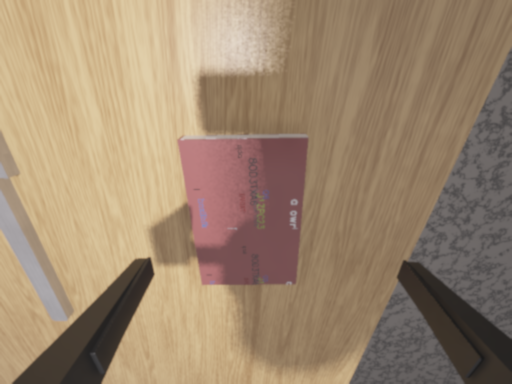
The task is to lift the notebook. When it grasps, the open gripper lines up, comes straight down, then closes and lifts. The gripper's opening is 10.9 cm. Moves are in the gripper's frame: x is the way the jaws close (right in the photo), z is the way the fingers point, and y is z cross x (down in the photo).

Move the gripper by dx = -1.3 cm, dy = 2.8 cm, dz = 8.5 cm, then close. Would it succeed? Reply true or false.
true

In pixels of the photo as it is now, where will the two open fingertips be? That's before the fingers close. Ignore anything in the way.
[184, 215] and [316, 217]

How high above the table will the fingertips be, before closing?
0.6 cm

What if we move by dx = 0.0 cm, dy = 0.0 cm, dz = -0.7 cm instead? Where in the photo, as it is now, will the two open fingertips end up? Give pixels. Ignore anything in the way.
[146, 277] and [408, 280]

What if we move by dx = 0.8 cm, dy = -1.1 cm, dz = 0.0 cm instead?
[166, 246] and [424, 249]
